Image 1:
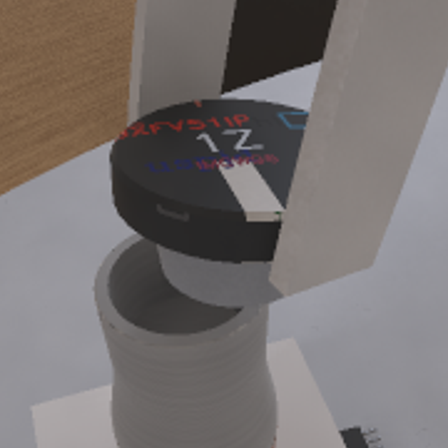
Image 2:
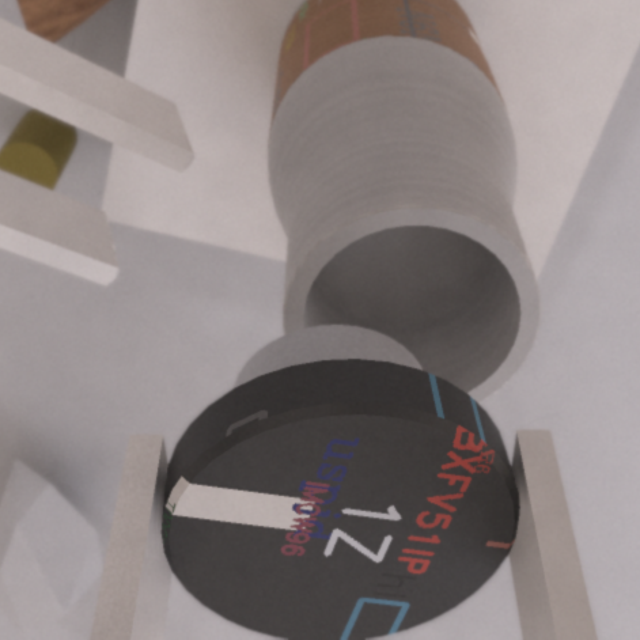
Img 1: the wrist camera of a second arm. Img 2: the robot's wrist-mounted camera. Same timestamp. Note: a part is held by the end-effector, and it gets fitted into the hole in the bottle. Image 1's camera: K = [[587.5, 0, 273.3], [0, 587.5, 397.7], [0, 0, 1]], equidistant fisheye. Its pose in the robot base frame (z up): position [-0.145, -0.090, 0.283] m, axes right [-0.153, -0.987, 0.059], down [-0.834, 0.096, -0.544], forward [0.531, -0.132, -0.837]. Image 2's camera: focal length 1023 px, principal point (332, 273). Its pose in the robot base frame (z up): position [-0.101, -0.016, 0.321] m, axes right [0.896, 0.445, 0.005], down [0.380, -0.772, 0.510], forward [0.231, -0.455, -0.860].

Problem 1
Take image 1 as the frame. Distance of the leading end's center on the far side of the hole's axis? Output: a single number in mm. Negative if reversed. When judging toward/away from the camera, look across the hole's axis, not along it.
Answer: -8.4
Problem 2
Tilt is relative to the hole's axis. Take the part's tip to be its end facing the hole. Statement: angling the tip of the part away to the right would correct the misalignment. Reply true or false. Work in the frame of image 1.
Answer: true
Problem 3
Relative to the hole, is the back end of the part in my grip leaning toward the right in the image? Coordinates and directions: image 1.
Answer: Yes
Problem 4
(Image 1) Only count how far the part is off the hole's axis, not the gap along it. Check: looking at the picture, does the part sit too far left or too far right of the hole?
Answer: Too far right
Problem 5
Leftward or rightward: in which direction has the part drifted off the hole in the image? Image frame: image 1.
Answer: Rightward
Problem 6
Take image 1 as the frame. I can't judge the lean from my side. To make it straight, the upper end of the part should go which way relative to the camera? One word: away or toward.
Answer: toward
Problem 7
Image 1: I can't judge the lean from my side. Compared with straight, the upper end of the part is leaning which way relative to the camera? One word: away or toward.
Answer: away
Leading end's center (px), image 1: (234, 259)
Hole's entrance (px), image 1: (181, 276)
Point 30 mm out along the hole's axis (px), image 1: (173, 168)
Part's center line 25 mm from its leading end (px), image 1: (242, 148)
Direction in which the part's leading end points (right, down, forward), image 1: [-0.10, 0.63, 0.77]
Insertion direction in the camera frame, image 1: [-0.06, 0.54, 0.84]
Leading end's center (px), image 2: (330, 401)
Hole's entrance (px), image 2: (411, 321)
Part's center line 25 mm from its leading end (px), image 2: (342, 535)
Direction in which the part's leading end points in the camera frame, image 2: [-0.07, -0.59, 0.81]
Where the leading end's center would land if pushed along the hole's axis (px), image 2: (329, 351)
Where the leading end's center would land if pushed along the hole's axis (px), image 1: (233, 301)
